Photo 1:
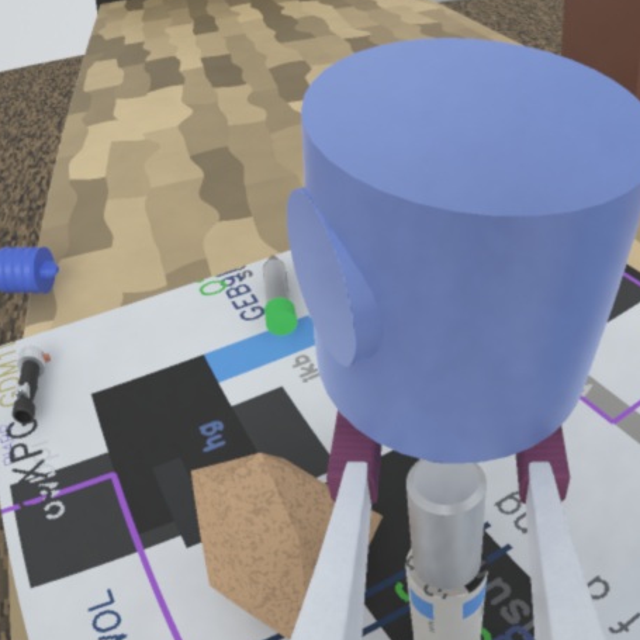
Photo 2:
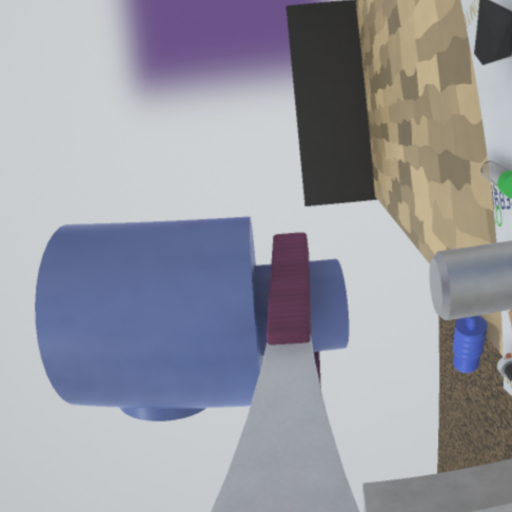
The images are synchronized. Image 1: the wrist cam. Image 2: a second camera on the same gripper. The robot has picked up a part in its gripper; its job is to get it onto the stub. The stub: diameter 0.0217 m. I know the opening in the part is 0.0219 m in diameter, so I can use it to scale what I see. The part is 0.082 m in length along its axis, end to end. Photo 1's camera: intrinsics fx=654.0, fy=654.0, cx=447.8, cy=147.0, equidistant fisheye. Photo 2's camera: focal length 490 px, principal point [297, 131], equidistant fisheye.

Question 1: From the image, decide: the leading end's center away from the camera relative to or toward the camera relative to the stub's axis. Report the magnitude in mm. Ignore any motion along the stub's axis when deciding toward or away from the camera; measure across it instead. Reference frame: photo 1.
2.1 mm toward
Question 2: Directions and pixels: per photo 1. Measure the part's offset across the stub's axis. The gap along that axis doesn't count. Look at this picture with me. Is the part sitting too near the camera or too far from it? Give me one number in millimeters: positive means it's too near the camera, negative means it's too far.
+2.1 mm
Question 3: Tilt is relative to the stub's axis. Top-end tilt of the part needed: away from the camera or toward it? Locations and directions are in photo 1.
The top end needs tilting 6° away from the camera.
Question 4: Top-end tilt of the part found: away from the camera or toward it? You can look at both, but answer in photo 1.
The top end is tilted 6° toward the camera.
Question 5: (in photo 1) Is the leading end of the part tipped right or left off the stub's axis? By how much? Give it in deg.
5° left
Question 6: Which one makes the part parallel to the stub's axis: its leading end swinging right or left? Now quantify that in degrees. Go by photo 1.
5° right
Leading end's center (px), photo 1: [443, 415]
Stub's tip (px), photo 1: [446, 478]
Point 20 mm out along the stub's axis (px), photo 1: [446, 433]
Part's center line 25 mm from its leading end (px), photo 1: [453, 347]
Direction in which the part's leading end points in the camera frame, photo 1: [-0.08, 0.85, 0.52]
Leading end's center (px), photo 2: [341, 303]
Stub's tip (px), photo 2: [435, 286]
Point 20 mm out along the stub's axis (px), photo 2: [370, 294]
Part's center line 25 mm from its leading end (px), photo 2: [257, 310]
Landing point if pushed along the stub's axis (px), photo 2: [436, 292]
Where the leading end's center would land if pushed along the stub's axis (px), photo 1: [444, 484]
